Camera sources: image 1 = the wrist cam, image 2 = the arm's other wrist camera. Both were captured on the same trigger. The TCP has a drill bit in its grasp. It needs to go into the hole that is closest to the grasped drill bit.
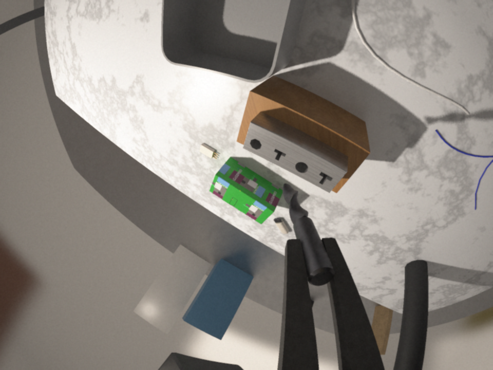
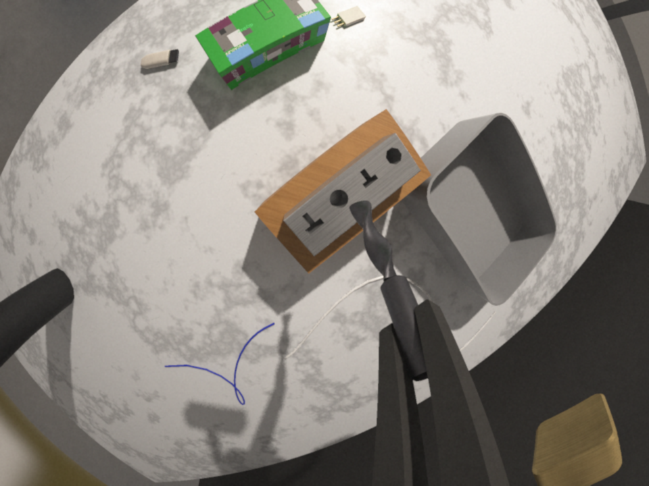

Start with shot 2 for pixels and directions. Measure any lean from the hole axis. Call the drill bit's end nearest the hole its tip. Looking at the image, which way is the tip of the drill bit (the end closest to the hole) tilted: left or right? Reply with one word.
left
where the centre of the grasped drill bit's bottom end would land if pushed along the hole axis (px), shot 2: [346, 198]
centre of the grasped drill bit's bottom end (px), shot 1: [288, 188]

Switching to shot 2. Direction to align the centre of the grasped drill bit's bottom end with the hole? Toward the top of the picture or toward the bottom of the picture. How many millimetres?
0.5 mm down
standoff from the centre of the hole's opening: 32.6 mm
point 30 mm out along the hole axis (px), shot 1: [293, 190]
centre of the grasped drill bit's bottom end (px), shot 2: [359, 205]
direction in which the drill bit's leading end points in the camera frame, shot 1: [0.04, -0.38, 0.93]
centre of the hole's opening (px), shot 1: [301, 167]
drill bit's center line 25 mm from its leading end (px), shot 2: [375, 240]
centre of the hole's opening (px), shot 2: [339, 198]

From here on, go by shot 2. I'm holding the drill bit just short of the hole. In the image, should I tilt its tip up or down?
Down

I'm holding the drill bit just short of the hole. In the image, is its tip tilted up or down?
Up
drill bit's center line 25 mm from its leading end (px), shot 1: [295, 204]
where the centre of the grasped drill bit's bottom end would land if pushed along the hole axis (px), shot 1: [298, 163]

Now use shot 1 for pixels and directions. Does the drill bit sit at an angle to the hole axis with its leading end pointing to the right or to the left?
left

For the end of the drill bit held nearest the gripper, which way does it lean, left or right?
right
